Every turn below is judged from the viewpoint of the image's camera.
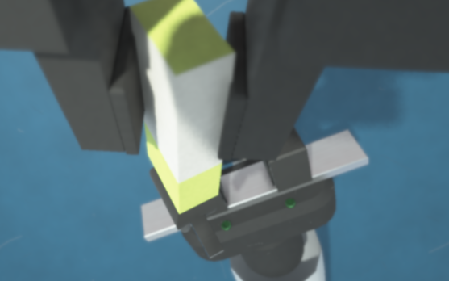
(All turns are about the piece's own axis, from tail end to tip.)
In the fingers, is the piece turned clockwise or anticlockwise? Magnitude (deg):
Anticlockwise, 31°
